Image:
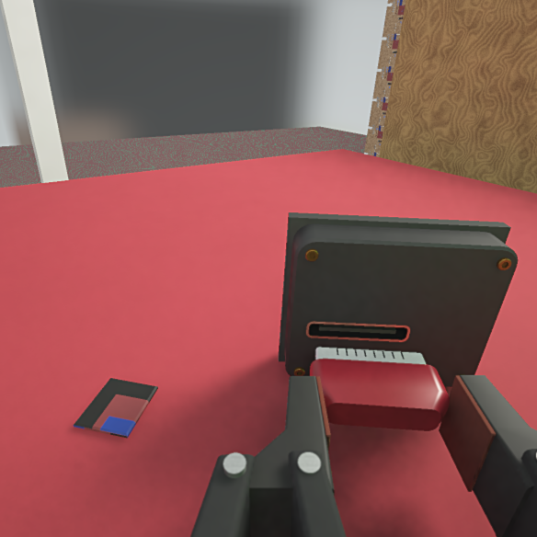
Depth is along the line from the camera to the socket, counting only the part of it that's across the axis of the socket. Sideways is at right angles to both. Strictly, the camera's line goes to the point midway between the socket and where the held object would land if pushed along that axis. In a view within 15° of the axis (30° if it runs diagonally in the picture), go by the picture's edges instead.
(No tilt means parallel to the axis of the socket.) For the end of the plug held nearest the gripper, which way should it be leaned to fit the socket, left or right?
right
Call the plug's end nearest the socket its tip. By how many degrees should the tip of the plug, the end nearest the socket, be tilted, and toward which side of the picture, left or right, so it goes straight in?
3° to the left
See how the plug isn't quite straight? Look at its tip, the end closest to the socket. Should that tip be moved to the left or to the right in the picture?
Left
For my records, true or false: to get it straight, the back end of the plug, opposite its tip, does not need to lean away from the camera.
False
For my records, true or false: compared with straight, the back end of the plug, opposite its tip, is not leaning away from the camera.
True
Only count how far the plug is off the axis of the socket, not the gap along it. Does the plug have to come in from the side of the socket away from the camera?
Yes
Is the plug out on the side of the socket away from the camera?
Yes
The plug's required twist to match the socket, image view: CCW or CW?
CW
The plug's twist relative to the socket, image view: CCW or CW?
CCW
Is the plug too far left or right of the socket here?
right
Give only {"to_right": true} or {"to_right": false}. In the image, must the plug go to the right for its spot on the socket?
{"to_right": false}
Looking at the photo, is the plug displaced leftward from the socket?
No
